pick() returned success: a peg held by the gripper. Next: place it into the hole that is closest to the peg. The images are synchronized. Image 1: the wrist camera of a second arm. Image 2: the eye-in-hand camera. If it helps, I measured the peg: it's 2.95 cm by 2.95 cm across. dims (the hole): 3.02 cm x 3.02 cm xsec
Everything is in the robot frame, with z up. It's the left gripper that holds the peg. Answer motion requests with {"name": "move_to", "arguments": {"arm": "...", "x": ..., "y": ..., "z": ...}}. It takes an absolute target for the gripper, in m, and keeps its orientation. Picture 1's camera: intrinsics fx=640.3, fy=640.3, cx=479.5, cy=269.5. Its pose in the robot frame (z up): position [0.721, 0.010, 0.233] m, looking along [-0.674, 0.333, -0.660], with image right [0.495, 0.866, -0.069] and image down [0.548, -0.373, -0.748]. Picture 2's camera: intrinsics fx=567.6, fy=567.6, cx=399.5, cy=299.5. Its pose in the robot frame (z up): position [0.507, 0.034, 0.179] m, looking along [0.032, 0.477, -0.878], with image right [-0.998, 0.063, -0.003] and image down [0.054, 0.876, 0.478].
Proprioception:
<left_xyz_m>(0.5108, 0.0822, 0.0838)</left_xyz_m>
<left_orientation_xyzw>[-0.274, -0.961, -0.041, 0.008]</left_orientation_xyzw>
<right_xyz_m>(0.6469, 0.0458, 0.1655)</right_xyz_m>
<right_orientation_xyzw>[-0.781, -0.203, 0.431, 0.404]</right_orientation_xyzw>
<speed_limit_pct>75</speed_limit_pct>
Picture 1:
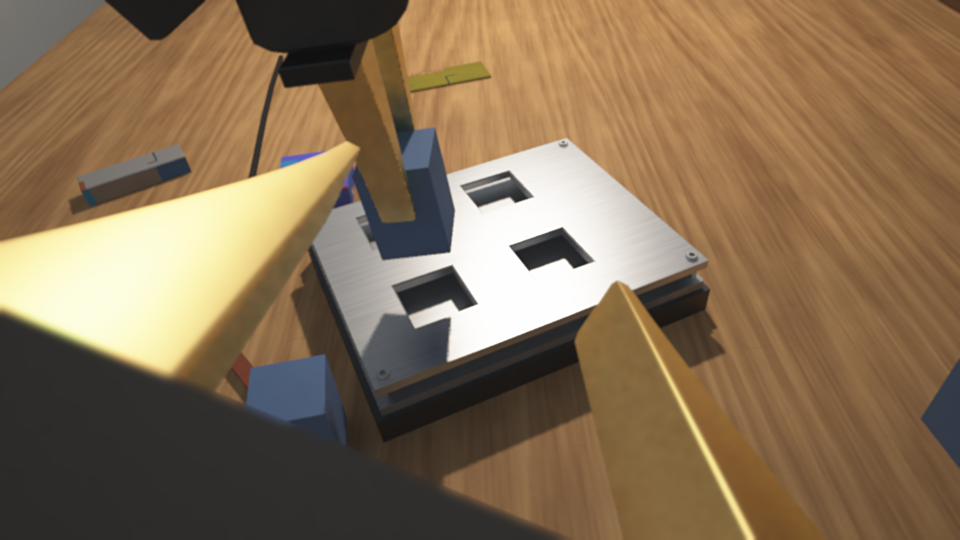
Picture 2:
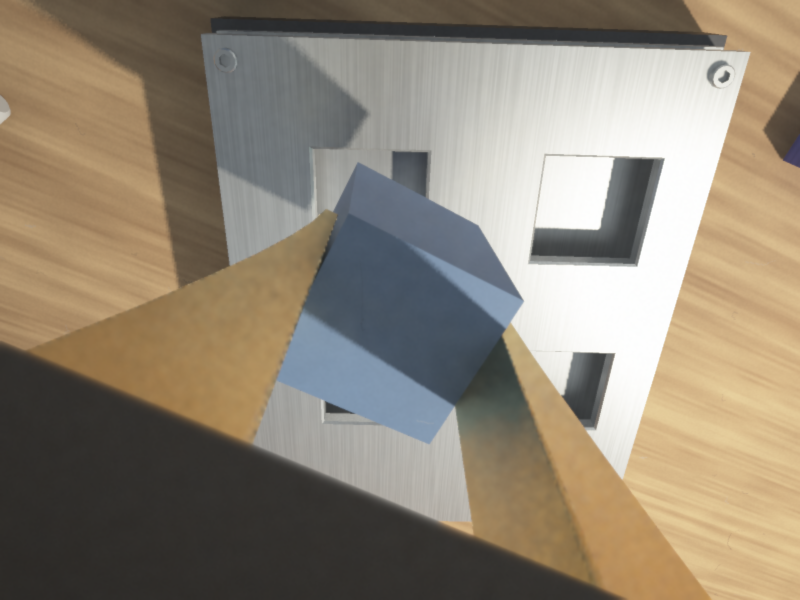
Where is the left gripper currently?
(0.5108, 0.0822, 0.0838)
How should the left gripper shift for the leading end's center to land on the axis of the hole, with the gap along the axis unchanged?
{"name": "move_to", "arguments": {"arm": "left", "x": 0.5163, "y": 0.0823, "z": 0.0838}}
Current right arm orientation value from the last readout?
[-0.781, -0.203, 0.431, 0.404]
